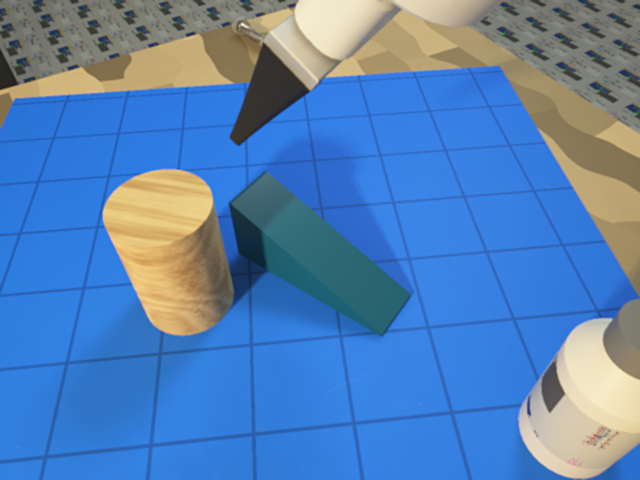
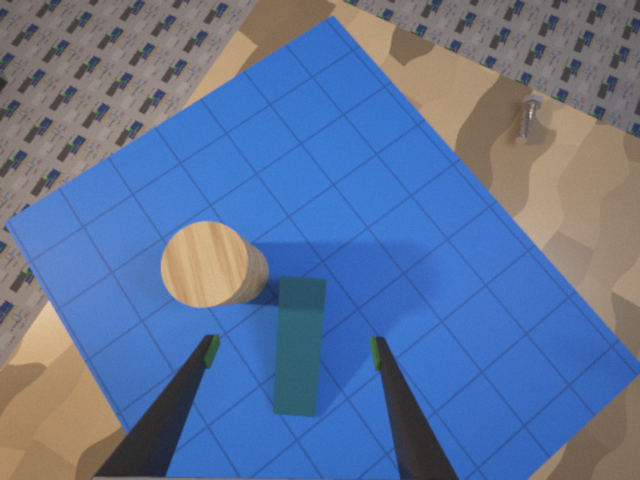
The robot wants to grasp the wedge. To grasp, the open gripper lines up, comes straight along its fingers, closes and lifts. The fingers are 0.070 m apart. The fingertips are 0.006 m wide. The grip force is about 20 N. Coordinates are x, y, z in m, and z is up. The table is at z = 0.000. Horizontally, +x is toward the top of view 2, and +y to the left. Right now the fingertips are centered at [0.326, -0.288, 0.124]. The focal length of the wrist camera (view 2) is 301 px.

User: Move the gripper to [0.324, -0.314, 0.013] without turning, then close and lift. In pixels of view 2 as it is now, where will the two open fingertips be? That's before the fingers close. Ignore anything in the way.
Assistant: [294, 321] and [379, 322]

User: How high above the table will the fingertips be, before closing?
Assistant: 0.013 m

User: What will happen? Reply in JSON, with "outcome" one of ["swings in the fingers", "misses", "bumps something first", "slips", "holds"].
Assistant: {"outcome": "bumps something first"}
